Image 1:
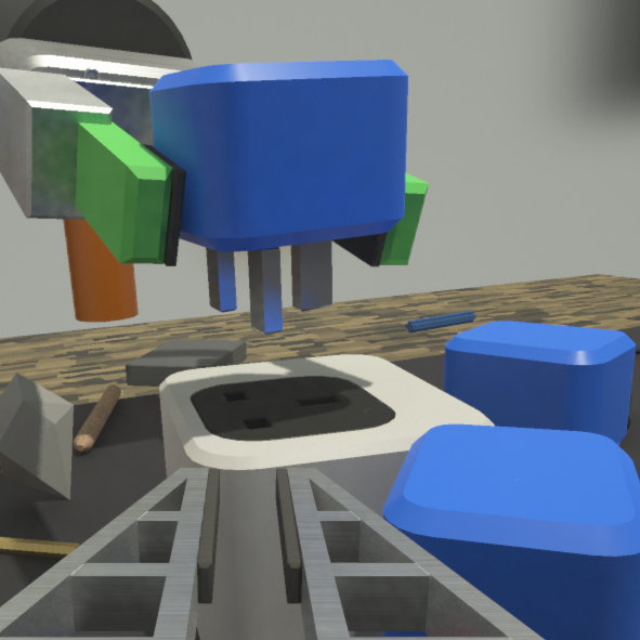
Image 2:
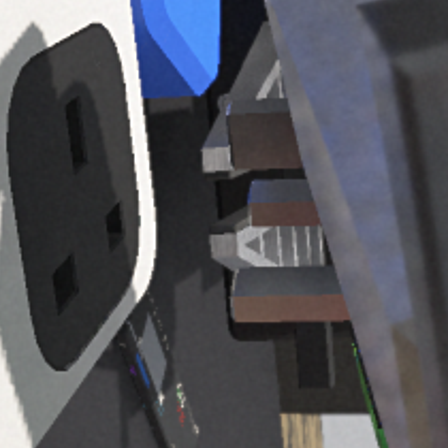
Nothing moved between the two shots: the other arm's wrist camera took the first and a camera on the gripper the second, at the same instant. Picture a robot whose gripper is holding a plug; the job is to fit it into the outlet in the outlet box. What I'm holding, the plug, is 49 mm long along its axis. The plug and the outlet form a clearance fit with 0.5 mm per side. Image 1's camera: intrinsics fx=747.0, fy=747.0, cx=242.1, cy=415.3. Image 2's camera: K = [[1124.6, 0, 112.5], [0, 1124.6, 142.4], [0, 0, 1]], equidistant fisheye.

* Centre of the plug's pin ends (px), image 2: (235, 185)
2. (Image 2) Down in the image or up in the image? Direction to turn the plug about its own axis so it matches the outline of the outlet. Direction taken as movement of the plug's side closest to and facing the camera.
Up
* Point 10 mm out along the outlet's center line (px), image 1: (285, 361)
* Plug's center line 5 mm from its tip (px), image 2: (273, 184)
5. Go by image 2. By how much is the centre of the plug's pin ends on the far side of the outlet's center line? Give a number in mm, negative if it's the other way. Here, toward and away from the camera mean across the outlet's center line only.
0
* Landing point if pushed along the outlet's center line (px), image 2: (84, 189)
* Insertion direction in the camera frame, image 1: [0.05, 0.95, 0.30]
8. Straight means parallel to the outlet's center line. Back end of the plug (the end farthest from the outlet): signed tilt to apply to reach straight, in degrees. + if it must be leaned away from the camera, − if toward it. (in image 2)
-4°
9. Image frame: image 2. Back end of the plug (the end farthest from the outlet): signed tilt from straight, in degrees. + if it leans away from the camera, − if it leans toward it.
4°
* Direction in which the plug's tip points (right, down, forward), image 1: [0.05, 0.93, 0.37]
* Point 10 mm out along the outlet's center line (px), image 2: (154, 186)
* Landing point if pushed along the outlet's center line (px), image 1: (285, 404)
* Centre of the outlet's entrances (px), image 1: (286, 403)
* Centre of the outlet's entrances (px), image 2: (83, 187)
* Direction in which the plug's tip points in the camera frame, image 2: [-0.97, 0.04, 0.24]
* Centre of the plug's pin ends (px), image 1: (282, 312)
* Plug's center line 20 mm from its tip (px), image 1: (279, 219)
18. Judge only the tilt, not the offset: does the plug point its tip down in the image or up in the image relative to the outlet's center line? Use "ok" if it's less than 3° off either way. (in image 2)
ok
